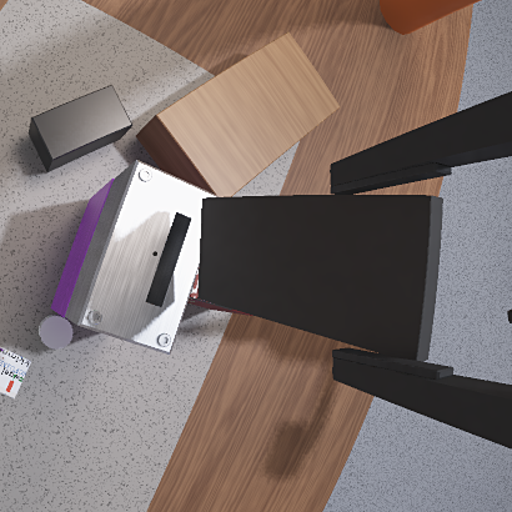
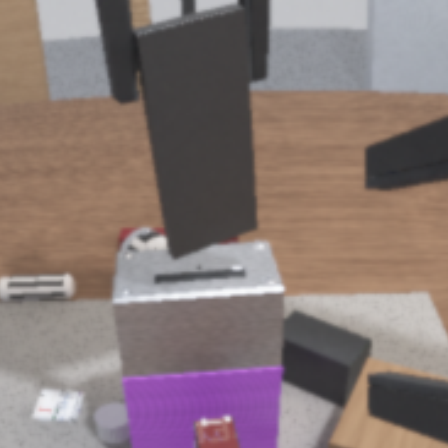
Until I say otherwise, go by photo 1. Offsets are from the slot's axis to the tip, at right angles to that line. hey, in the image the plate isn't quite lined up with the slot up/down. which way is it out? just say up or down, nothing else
up
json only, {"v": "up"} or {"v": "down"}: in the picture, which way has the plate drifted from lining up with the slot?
{"v": "up"}
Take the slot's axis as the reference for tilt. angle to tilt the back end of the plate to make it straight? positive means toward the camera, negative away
+8°
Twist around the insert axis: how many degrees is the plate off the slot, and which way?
20°, counterclockwise
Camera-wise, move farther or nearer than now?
Nearer
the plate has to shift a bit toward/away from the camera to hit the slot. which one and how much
toward, 8.2 mm
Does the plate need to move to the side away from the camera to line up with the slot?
No
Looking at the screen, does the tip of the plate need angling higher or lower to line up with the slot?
Lower
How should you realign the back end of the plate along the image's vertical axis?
Tilt it up
